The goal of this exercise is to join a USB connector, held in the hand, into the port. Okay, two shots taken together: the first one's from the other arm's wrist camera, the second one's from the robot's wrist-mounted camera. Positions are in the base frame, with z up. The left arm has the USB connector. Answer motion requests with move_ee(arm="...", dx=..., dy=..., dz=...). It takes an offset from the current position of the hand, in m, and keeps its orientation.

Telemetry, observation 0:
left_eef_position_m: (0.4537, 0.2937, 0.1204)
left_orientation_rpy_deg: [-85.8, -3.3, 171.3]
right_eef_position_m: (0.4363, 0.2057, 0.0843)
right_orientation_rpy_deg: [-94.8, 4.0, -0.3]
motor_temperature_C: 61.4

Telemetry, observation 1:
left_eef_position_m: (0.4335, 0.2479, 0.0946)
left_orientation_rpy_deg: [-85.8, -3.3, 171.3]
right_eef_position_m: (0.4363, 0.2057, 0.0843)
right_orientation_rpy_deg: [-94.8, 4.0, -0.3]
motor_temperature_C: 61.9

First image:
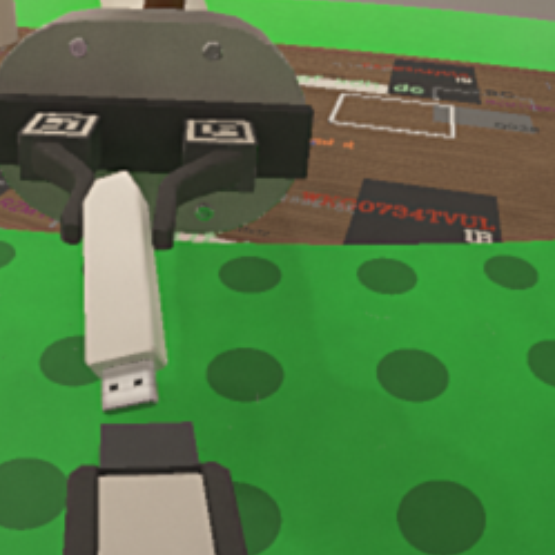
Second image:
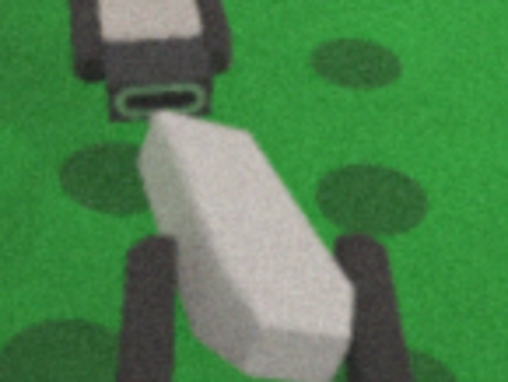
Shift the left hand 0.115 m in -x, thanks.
move_ee(arm="left", dx=-0.1150, dy=0.0000, dz=0.0000)
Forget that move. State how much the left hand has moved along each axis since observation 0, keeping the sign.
(-0.0202, -0.0458, -0.0258)
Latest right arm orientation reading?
[-94.8, 4.0, -0.3]
